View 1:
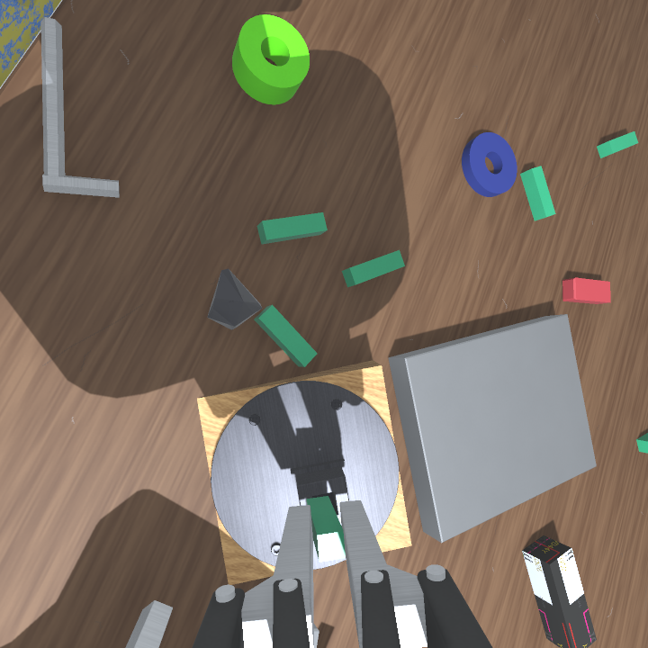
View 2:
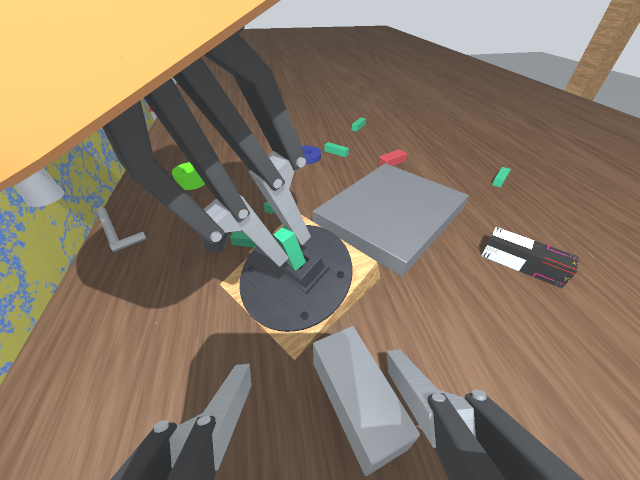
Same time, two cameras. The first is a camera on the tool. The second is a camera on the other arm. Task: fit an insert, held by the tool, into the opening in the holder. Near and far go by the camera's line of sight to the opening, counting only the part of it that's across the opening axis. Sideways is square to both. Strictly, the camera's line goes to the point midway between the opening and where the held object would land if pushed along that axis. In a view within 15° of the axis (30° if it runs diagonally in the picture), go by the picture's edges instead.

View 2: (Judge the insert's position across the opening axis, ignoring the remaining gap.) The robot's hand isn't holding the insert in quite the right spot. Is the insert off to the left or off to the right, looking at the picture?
It's off to the left.

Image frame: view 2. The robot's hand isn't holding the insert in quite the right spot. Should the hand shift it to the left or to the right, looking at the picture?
It should shift it to the right.

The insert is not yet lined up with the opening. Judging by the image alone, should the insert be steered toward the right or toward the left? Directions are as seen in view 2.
Toward the right

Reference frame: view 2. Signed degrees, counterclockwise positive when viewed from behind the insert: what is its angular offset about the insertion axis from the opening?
-5

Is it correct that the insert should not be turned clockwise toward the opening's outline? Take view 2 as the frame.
Yes

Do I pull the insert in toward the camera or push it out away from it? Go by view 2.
Push it out away from the camera, 1.0 mm.

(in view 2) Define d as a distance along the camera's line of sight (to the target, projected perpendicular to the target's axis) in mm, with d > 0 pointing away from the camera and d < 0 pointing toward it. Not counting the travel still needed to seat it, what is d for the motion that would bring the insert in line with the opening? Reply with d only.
1.0

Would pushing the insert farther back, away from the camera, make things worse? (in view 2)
No

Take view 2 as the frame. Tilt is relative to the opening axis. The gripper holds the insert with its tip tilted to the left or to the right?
The tip is tilted to the left.
